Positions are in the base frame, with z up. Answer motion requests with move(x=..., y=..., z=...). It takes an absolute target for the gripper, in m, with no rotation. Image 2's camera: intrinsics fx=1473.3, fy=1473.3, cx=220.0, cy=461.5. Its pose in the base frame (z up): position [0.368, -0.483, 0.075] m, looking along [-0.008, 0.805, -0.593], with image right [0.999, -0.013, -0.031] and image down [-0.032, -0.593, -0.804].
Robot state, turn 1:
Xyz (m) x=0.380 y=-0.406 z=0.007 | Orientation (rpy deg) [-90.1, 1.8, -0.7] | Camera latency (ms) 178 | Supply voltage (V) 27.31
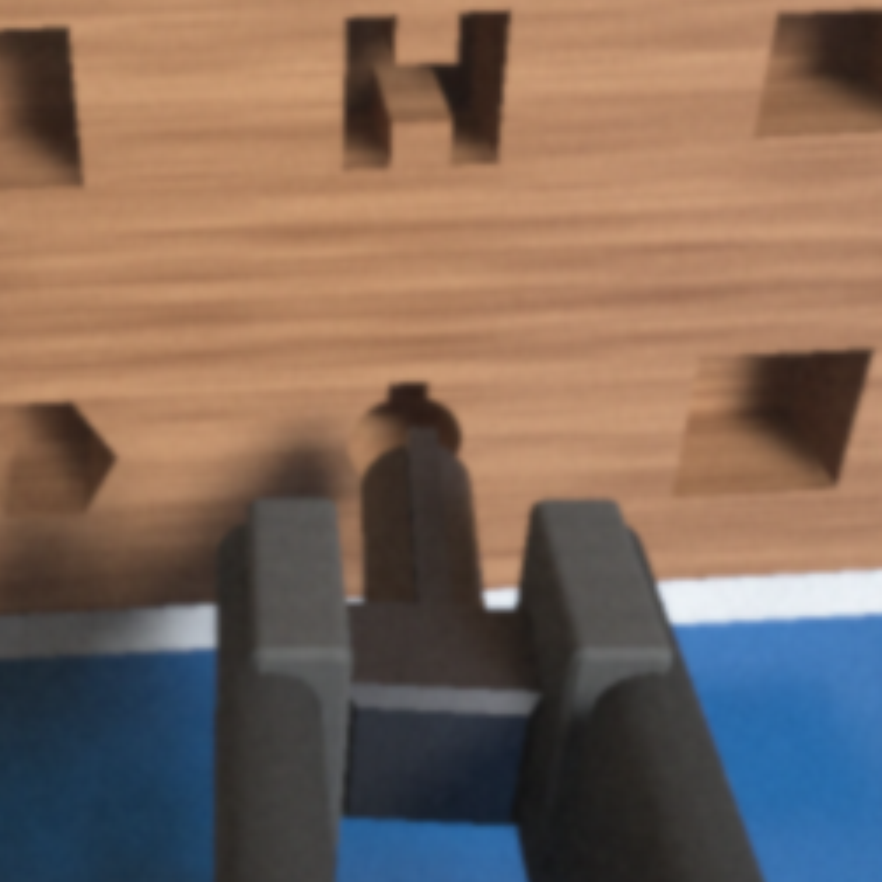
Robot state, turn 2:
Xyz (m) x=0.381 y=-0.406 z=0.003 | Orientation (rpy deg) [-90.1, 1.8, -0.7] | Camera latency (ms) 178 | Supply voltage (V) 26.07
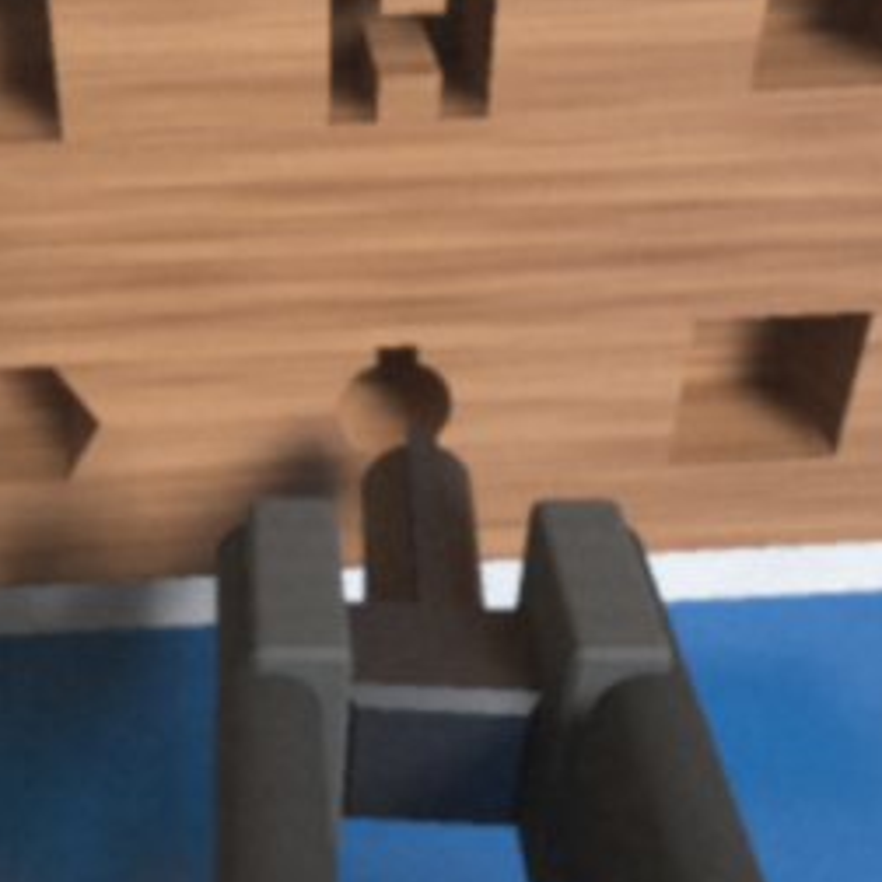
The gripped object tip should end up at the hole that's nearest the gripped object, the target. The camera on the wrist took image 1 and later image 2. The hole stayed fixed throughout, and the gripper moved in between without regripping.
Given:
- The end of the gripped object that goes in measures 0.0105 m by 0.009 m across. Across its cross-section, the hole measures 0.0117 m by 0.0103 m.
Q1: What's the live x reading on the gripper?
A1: 0.381 m
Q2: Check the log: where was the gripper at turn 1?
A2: x=0.380 y=-0.406 z=0.007
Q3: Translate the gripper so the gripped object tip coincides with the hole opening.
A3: move(x=0.380, y=-0.395, z=0.003)
